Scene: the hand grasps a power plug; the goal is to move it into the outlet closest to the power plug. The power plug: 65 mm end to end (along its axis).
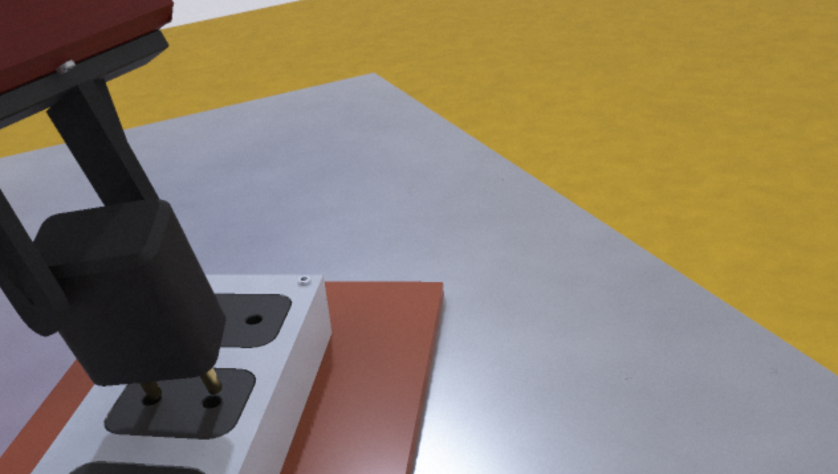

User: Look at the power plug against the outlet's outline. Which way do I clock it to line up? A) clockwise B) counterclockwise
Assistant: A
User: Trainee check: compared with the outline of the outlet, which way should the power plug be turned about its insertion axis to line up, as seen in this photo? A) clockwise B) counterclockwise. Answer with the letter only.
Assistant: A
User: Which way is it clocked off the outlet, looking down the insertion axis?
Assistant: Counterclockwise
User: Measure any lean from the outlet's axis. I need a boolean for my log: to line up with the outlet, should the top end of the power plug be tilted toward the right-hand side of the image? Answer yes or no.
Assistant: yes
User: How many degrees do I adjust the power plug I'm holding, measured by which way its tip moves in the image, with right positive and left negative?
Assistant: -12°
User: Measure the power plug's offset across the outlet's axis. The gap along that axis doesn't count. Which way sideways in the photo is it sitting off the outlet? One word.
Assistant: right
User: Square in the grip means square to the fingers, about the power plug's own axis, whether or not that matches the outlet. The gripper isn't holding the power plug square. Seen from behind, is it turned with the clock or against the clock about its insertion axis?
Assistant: It's turned against the clock.
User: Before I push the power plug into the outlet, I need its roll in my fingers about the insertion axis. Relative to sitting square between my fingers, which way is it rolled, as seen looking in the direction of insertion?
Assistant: Counterclockwise
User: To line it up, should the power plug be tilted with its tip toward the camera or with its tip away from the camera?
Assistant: Tilt it 12° with its tip toward the camera.
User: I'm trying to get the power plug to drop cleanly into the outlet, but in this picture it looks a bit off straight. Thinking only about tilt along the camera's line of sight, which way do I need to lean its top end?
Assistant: Away from the camera
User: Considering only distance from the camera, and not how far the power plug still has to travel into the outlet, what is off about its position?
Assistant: It is too far from the camera
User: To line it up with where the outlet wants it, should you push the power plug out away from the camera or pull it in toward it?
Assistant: Pull in
